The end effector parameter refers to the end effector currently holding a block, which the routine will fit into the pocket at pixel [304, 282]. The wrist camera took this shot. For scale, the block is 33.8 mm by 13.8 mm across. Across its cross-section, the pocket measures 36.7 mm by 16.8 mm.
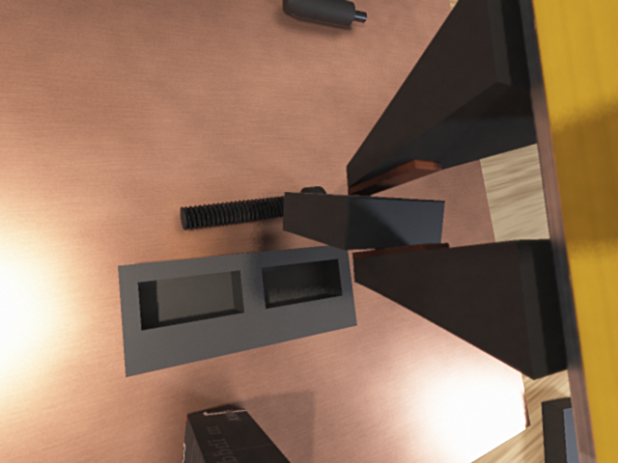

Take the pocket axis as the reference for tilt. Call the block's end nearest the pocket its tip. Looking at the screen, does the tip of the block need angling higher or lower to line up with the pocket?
Lower
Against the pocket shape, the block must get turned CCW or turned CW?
CCW
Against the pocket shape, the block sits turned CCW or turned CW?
CW
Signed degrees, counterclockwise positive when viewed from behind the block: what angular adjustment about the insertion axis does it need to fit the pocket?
+3.5
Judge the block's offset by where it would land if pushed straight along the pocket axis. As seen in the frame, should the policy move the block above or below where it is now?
Below
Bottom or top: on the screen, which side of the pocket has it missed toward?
top
